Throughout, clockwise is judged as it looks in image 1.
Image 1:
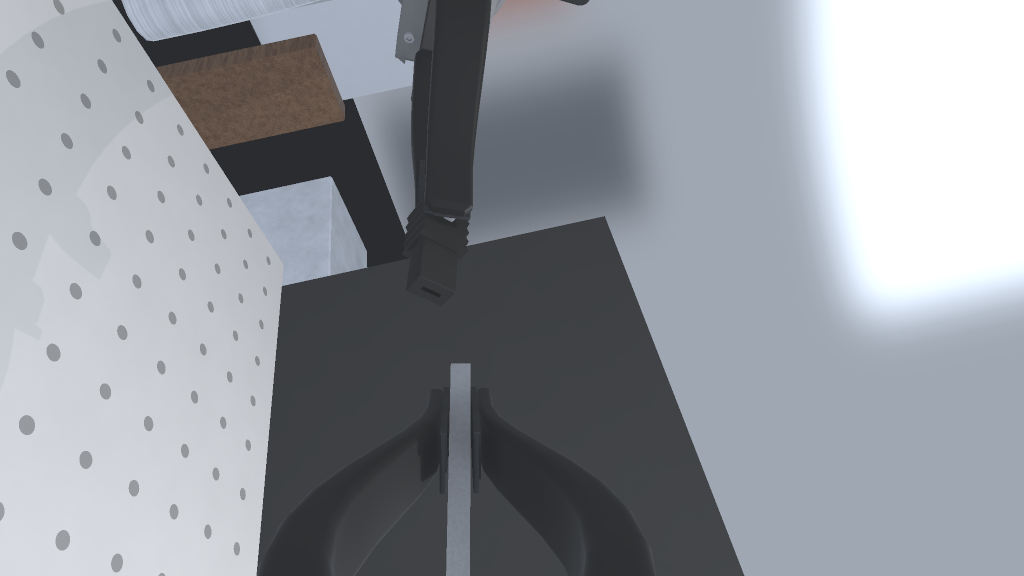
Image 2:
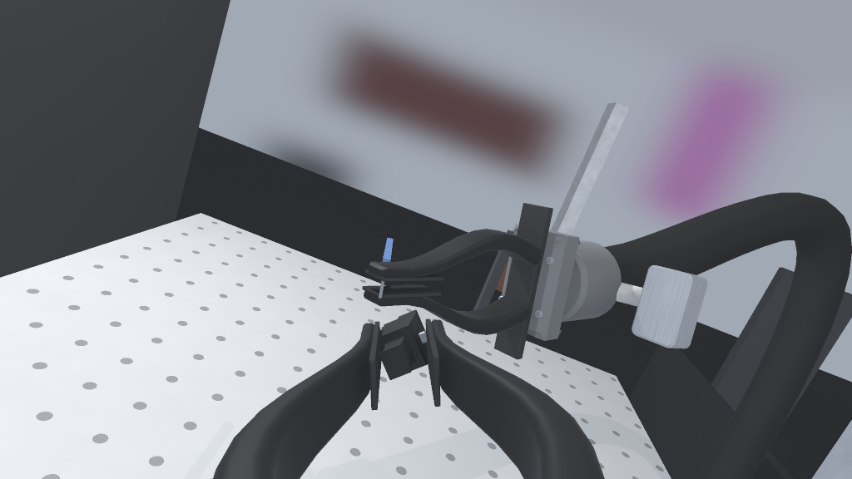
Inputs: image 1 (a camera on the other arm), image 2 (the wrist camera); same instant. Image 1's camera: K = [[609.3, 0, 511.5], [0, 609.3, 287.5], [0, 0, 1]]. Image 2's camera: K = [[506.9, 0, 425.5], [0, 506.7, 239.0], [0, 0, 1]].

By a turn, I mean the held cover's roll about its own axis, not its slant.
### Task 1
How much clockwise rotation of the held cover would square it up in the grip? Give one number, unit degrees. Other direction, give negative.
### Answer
-21
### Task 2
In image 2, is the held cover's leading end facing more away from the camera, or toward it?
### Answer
Away
